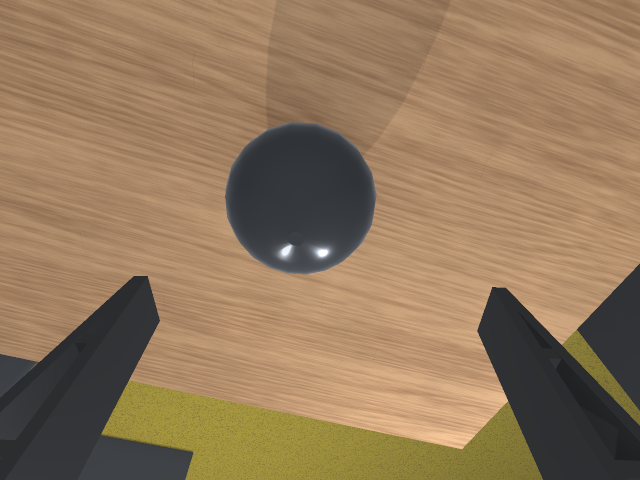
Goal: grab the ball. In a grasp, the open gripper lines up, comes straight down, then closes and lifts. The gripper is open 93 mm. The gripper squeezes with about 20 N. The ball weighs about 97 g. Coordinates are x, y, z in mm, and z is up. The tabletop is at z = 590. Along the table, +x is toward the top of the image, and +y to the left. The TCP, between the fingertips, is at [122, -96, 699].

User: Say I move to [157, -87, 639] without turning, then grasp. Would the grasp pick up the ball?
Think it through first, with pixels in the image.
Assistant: Open fingertips: [171, 117] and [424, 125]
Their height above the table: 49 mm
Way in: clear.
Between the pads: nothing. They close 1 mm to the side of it.
Answer: No.

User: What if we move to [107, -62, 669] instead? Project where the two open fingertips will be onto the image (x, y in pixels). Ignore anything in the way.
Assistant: [104, 277] and [353, 284]

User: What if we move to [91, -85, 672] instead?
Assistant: [172, 315] and [412, 323]

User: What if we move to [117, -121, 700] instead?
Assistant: [245, 318] and [573, 329]

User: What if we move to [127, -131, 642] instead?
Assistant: [293, 198] and [524, 205]
